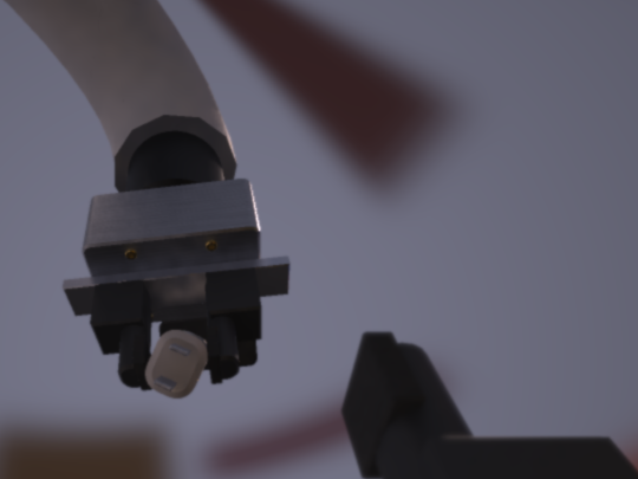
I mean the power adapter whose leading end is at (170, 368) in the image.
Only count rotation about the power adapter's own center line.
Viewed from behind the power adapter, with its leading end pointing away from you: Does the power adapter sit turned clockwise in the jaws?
No
